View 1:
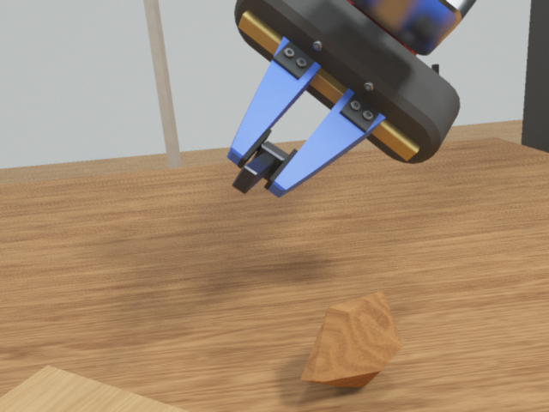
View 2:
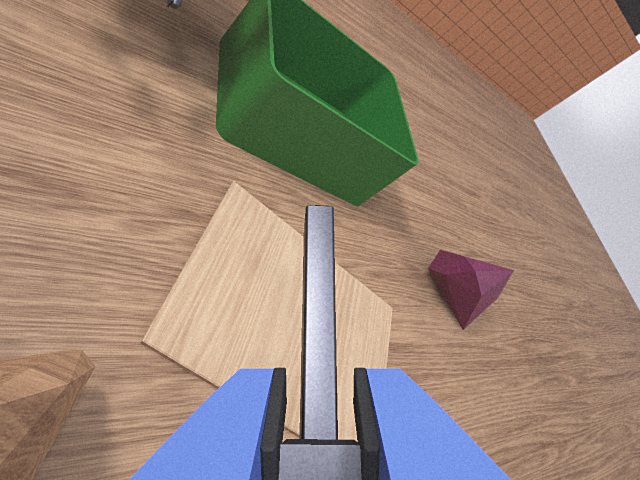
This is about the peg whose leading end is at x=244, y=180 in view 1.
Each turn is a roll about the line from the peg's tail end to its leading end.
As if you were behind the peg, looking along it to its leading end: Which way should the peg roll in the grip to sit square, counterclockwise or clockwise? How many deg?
counterclockwise, 5°
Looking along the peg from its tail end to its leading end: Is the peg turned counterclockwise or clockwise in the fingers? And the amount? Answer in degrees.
clockwise, 5°
